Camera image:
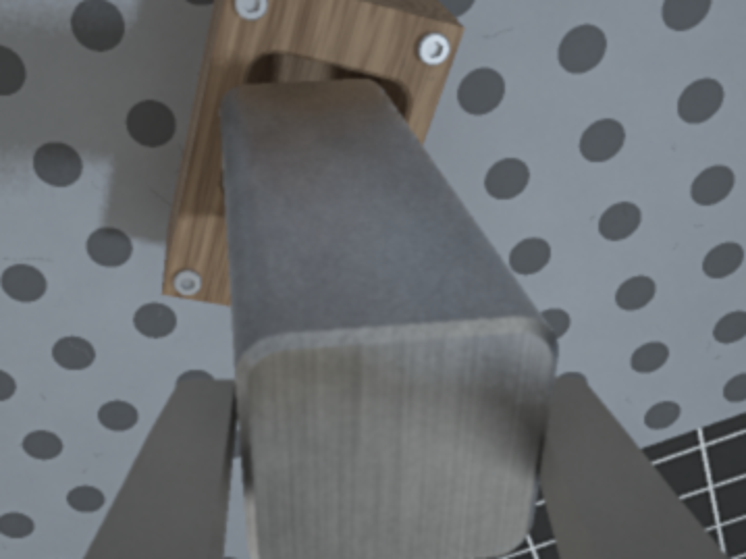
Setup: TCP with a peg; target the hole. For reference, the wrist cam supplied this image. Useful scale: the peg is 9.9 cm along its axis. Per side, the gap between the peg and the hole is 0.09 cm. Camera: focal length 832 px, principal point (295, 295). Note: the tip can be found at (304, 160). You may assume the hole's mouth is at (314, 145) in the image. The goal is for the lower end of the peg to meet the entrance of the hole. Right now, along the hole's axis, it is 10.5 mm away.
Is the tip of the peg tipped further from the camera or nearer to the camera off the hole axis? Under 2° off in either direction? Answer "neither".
Further

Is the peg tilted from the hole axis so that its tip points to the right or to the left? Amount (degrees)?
1° left

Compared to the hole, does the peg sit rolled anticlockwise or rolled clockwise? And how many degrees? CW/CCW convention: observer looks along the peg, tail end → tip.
16° anticlockwise

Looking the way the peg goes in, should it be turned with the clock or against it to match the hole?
With it

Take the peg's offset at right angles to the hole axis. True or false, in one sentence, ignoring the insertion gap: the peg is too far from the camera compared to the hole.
False, it is not too far from the camera.
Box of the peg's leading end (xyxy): [223, 81, 379, 233]
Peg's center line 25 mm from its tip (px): (318, 205)
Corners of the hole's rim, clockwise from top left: (254, 48), (415, 87), (366, 230), (218, 201)
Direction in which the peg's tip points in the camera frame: [-0.10, -0.48, 0.87]
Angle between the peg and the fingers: 7°
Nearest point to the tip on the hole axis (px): (319, 164)
